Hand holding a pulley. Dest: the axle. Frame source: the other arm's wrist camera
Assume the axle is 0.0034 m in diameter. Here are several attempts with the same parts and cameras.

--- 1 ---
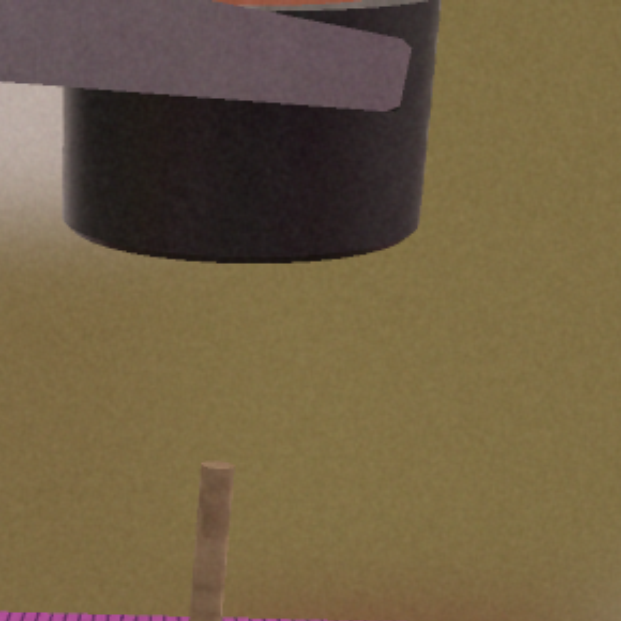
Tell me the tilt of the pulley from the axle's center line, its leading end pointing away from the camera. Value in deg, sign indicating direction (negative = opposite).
7
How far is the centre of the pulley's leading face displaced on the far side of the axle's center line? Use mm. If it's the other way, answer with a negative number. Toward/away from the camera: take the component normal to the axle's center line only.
2.4
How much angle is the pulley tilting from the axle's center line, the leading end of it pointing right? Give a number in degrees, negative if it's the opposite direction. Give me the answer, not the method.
1
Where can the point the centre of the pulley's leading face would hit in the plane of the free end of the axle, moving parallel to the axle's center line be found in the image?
(218, 460)
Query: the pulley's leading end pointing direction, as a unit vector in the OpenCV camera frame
[0.01, 0.91, 0.41]

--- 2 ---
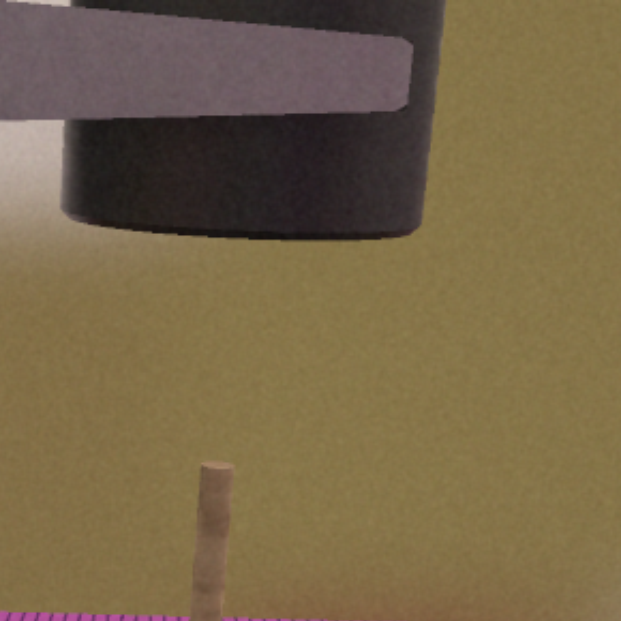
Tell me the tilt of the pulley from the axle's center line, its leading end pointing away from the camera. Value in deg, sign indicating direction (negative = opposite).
0
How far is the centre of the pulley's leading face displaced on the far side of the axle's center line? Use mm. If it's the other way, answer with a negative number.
0.0
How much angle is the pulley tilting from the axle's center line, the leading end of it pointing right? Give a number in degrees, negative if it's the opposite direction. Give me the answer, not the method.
0
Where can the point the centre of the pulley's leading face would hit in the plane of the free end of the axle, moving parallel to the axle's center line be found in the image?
(217, 465)
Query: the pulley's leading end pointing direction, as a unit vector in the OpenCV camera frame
[-0.03, 0.96, 0.29]

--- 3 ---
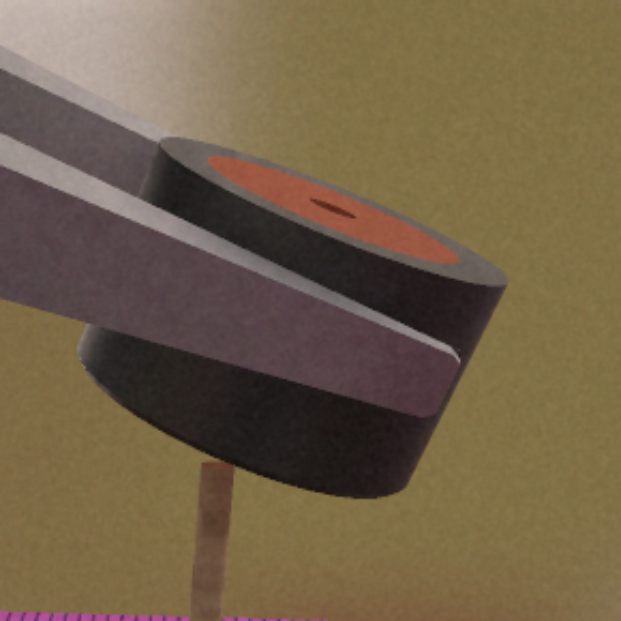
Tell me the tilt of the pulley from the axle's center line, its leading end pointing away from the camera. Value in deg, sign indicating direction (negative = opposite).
5
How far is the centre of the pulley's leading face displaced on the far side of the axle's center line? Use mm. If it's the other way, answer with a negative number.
-4.2
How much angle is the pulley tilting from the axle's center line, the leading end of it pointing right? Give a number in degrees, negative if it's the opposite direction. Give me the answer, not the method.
-19
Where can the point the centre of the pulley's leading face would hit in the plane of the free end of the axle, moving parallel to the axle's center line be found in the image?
(234, 475)
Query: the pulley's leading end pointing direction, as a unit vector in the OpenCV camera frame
[-0.33, 0.86, 0.39]

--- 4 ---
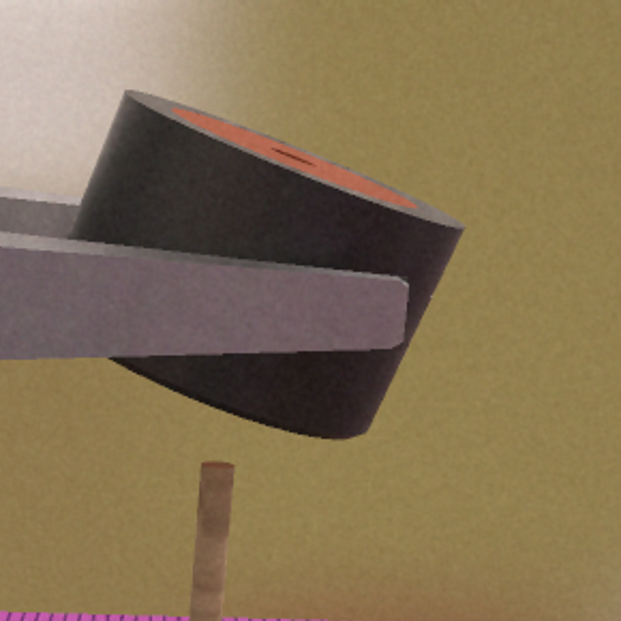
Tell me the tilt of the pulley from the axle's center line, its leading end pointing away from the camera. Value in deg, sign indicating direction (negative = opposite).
2
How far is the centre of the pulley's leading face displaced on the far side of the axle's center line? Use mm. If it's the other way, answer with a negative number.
-0.6
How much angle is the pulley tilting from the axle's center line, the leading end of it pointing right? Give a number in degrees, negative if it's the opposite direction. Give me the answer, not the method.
-19
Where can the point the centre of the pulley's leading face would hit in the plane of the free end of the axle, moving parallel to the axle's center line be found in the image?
(195, 464)
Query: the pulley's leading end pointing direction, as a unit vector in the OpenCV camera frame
[-0.34, 0.87, 0.35]

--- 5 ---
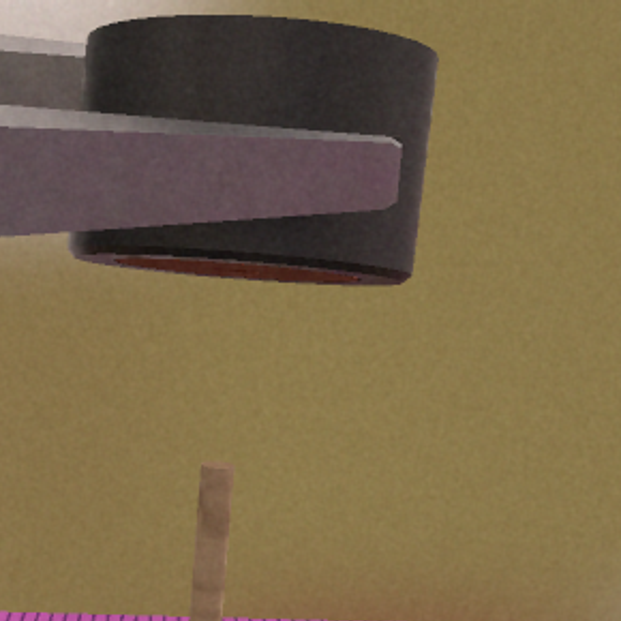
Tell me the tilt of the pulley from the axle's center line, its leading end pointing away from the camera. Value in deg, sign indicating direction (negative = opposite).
-9
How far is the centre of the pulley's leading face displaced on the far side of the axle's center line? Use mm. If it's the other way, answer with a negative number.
6.4
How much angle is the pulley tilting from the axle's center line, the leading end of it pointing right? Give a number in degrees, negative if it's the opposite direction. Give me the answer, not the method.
-2
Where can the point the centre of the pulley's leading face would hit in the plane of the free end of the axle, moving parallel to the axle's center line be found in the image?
(221, 452)
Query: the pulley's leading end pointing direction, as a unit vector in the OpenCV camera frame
[-0.09, 0.99, 0.14]

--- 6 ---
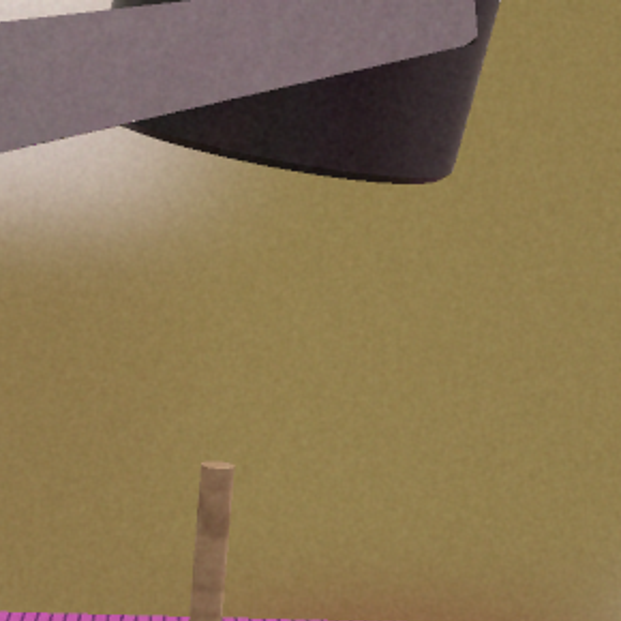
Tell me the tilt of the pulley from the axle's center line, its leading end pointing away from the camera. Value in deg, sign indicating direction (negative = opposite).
5
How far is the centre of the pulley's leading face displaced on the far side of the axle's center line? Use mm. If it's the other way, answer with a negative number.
-0.1
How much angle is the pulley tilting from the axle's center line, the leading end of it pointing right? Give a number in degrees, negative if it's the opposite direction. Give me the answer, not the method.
-9
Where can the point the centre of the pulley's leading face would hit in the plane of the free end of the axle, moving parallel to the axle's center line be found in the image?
(241, 466)
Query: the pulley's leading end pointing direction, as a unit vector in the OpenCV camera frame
[-0.16, 0.90, 0.40]

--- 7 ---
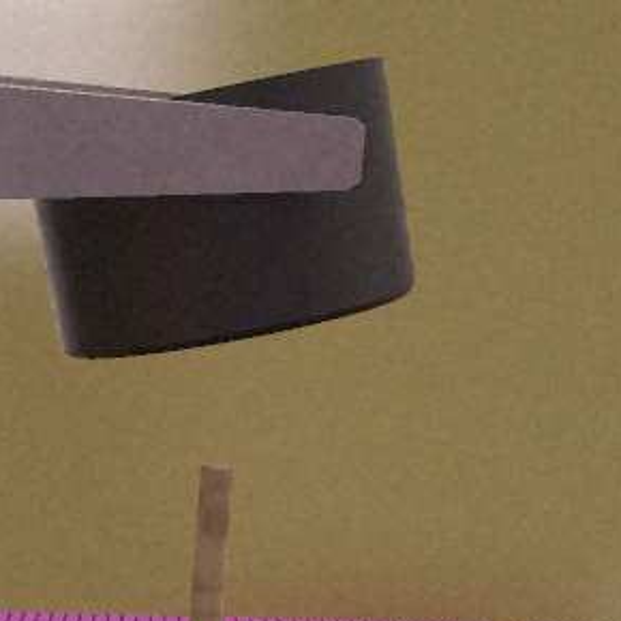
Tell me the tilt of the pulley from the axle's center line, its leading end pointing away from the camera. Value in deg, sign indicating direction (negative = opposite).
-2
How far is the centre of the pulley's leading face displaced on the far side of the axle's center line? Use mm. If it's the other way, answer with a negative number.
-1.2
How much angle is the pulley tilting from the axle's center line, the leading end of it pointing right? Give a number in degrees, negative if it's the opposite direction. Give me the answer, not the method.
14
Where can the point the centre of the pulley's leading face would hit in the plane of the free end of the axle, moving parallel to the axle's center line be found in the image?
(224, 468)
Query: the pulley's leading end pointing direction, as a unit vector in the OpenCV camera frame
[0.20, 0.96, 0.21]

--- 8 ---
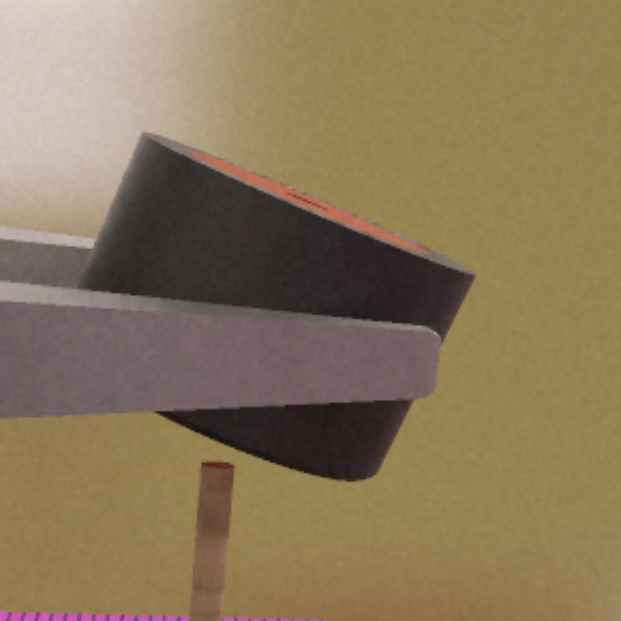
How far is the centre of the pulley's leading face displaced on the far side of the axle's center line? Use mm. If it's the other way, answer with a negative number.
-0.9
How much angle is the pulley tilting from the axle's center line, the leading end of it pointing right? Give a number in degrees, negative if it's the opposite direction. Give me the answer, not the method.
-20
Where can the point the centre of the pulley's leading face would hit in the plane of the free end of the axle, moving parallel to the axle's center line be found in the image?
(208, 466)
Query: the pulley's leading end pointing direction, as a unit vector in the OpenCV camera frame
[-0.37, 0.87, 0.31]
